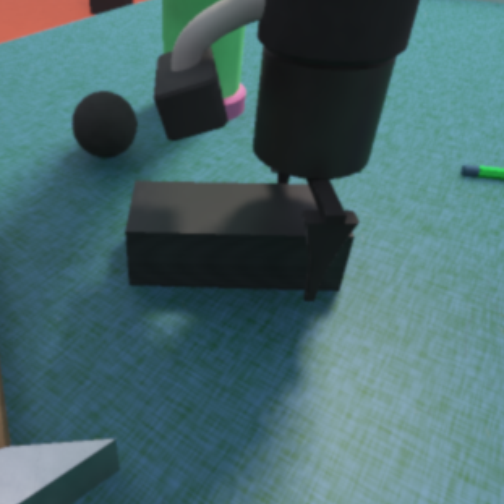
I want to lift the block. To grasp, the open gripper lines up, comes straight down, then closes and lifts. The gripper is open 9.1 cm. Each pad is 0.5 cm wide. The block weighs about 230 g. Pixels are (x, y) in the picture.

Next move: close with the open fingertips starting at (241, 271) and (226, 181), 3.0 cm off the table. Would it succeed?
Yes
